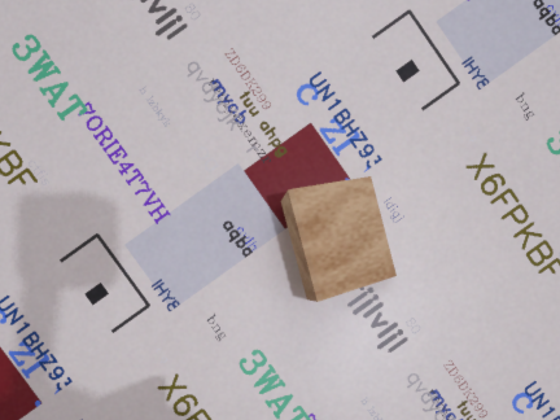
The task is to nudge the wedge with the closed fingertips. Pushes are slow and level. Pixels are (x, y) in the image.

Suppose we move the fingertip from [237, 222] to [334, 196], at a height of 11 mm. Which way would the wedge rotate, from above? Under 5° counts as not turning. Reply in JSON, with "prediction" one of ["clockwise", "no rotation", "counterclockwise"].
{"prediction": "clockwise"}
